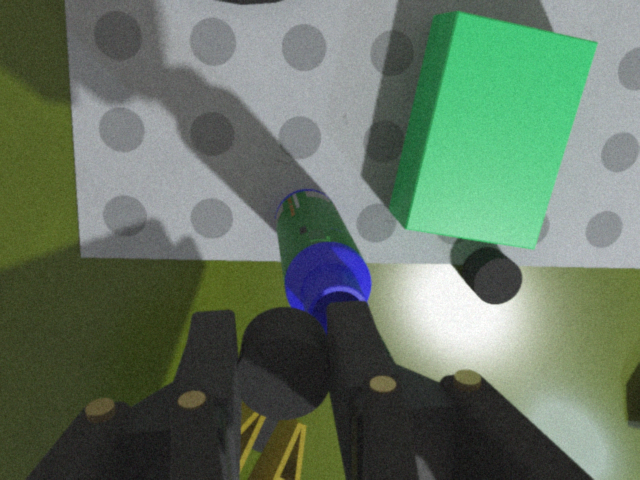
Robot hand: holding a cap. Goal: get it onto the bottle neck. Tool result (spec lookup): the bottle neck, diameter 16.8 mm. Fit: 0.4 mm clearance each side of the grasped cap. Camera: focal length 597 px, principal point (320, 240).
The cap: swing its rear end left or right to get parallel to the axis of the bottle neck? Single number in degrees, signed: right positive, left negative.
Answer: +4.6

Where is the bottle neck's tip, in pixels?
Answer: (338, 315)

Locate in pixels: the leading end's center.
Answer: (284, 344)

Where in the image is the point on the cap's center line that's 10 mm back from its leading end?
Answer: (283, 367)

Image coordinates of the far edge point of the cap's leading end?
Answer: (293, 381)

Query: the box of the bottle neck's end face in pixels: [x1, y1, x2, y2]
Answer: [306, 285, 369, 344]

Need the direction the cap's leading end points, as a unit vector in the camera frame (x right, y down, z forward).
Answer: [-0.03, -0.34, 0.94]

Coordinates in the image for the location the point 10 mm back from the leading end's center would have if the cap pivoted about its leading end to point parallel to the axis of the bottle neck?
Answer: (287, 366)

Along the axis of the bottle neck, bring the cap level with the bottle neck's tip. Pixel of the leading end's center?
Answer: (282, 322)

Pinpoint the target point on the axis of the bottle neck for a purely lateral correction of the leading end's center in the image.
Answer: (345, 336)

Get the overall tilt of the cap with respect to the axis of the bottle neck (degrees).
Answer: 4.8 degrees
